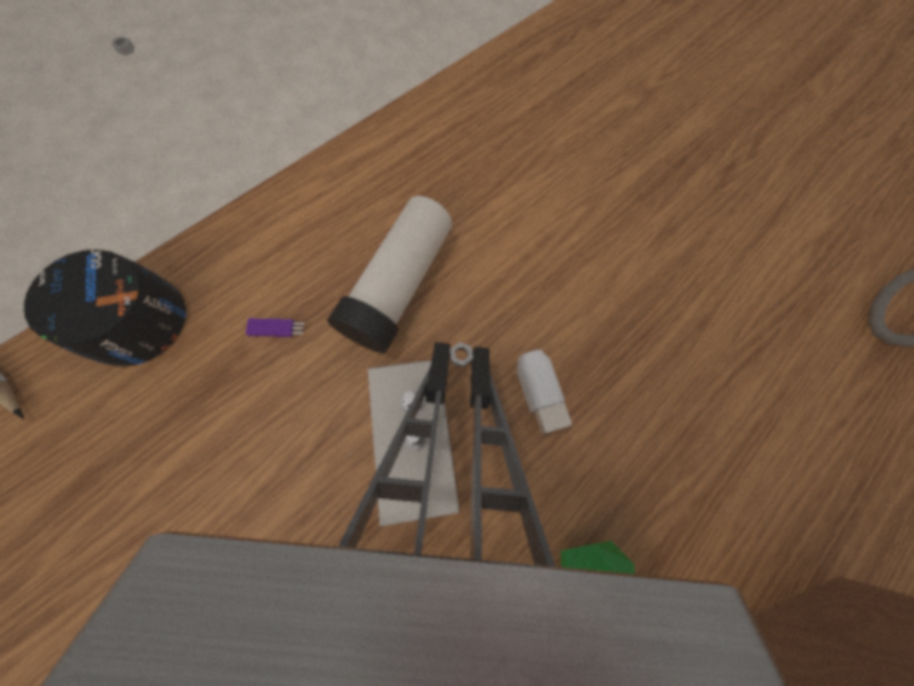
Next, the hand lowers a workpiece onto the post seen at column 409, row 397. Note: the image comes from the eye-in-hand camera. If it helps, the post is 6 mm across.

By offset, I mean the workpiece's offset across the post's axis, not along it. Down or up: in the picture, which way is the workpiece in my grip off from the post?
up
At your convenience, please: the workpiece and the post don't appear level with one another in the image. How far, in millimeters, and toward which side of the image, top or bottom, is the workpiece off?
Toward the top, 19.2 mm
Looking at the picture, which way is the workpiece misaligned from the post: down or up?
Up
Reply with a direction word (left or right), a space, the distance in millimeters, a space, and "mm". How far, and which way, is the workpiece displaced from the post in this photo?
right 23.1 mm
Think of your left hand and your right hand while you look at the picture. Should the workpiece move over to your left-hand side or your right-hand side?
It should move over to the left-hand side.
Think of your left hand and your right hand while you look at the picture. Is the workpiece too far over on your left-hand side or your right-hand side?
It's too far over on the right-hand side.
